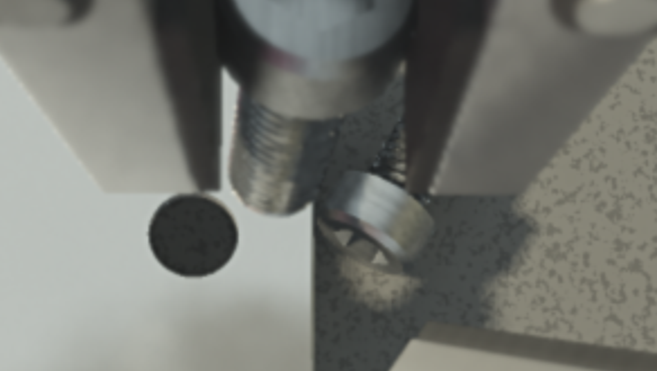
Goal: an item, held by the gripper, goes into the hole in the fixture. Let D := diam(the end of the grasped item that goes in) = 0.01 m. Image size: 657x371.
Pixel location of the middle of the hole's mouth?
[193, 234]
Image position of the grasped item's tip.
[274, 174]
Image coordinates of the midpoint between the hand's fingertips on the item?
[313, 83]
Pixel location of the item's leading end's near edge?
[275, 218]
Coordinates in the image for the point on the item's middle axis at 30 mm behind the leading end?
[311, 22]
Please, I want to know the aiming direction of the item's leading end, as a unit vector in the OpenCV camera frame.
[-0.15, 0.25, 0.96]
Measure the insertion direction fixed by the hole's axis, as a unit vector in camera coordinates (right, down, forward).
[-0.09, 0.20, 0.97]
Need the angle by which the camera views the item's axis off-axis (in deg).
23.8 deg
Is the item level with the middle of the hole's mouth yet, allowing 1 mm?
No
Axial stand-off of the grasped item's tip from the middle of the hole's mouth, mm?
31.9 mm
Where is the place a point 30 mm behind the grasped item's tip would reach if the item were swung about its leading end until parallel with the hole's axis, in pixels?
[289, 38]
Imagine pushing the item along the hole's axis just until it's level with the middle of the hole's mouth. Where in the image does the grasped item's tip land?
[265, 263]
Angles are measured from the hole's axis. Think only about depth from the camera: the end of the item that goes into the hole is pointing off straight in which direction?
Toward the camera
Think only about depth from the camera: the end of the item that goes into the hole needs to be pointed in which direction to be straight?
Away from the camera
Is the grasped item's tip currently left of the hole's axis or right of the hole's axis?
Right
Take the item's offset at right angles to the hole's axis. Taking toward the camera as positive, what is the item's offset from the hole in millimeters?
3.7 mm
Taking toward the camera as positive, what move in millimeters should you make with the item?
-3.7 mm
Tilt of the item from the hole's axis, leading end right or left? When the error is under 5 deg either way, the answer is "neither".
neither
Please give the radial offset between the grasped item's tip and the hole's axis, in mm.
9.8 mm
